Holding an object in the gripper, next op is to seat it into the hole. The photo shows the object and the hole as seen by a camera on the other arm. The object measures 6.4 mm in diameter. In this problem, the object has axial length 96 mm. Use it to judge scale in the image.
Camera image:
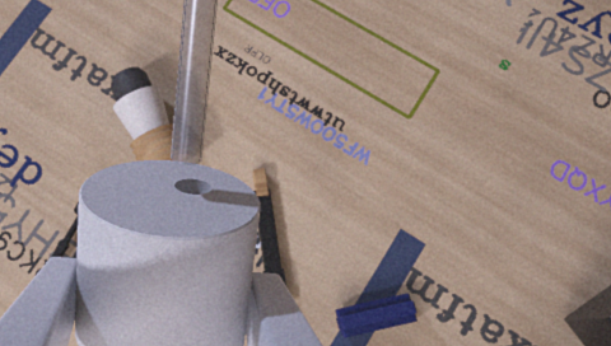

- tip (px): (186, 158)
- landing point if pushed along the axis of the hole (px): (183, 192)
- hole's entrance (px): (193, 186)
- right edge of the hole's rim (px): (211, 188)
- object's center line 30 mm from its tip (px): (199, 14)
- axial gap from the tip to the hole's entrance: 7.5 mm

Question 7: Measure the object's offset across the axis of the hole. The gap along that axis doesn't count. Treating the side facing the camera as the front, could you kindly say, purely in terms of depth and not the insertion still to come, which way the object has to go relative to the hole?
Toward the back

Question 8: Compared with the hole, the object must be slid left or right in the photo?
Right

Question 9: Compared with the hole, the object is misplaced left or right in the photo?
Left
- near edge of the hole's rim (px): (192, 194)
